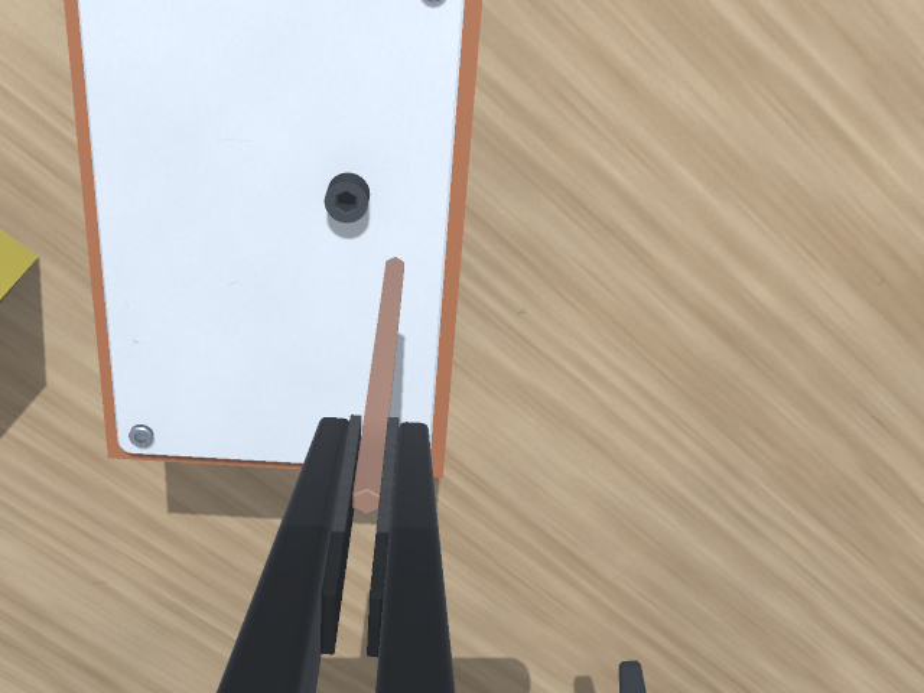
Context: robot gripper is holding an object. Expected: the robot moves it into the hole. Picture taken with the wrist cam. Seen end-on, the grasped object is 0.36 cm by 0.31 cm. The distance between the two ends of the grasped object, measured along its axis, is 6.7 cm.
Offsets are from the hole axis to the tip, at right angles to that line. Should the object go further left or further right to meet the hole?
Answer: left
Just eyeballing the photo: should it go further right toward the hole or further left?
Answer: It should go further left.
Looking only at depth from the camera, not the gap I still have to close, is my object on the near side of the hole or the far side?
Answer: It's on the far side.
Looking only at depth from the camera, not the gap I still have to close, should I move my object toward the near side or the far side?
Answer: Toward the near side.
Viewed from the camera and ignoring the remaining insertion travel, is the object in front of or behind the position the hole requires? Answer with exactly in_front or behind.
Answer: behind
